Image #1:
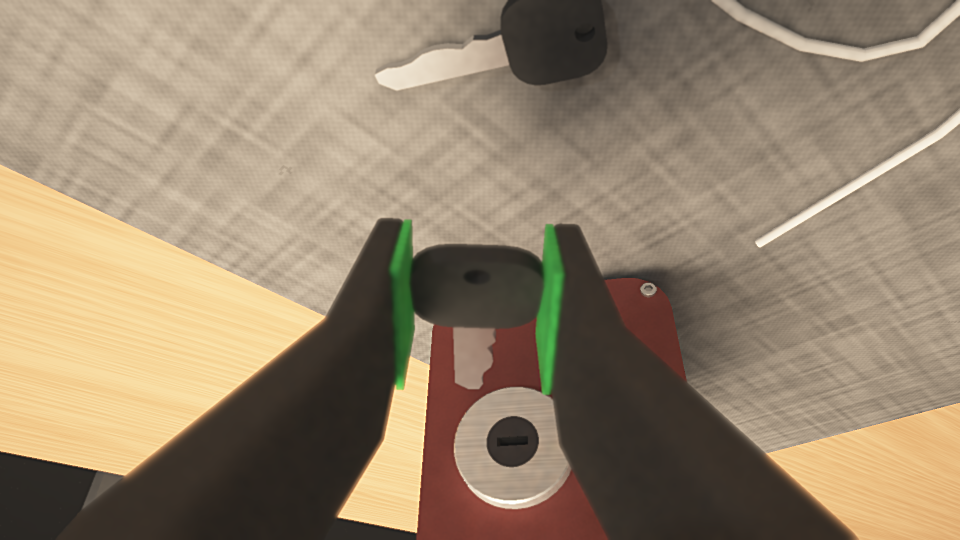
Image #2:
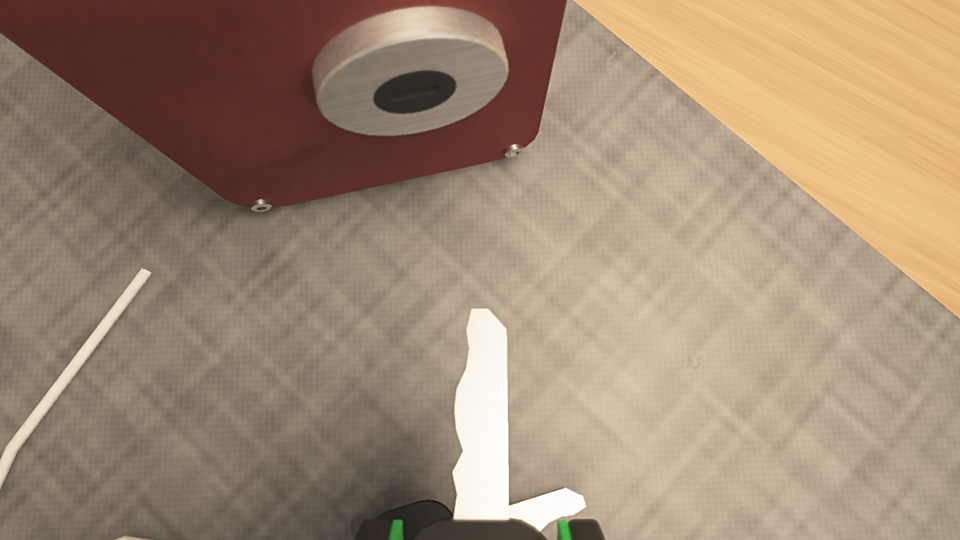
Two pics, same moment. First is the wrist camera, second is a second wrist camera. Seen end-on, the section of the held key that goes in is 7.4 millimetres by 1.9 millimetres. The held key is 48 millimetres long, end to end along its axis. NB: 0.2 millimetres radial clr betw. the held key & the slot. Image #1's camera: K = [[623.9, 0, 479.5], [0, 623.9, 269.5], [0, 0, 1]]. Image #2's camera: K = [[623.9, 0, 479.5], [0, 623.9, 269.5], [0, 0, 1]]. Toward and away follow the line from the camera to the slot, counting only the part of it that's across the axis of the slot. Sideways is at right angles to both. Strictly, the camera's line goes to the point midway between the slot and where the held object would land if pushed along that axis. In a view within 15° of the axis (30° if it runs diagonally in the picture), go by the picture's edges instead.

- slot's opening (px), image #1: (512, 441)
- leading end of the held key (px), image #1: (473, 384)
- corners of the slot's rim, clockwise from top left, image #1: (497, 437), (527, 435), (528, 444), (497, 446)
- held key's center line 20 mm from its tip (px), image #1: (474, 341)
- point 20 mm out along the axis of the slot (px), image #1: (498, 406)
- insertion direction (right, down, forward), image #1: [0.20, 0.60, 0.78]
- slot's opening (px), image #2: (415, 93)
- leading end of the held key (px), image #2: (480, 310)
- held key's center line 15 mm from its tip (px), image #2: (480, 417)
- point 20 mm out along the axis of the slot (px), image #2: (441, 212)
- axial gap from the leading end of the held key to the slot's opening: 36 mm
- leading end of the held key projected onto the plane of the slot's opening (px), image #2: (428, 83)
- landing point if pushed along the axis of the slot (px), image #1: (503, 450)

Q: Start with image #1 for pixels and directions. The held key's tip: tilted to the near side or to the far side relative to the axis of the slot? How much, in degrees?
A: 9° to the far side

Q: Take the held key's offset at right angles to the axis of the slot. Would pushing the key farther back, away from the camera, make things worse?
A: No

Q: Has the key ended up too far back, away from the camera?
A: No
